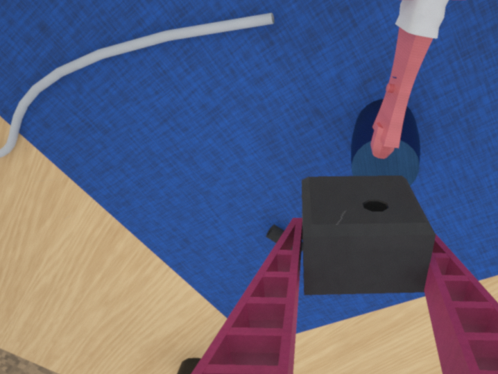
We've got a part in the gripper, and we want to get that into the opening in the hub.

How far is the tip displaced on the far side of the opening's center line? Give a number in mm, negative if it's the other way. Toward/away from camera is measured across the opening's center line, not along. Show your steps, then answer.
Tip at (379, 155), opening at (375, 205)
Gap along the axis ≈ 11.9 mm
Pushed straight in, it lands at (375, 194)
Its miss has a component of 10.8 px farther from the camera
Scale that way ≈ 1.65 px/mm
Offset = 10.8 / 1.65 = 6.5 mm
Final answer: 6.5

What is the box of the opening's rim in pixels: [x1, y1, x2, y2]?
[363, 200, 387, 210]

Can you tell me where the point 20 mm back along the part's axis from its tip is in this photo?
(401, 79)

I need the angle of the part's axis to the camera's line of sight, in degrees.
68

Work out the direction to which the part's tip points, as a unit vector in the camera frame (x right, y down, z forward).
[-0.18, 0.79, 0.58]
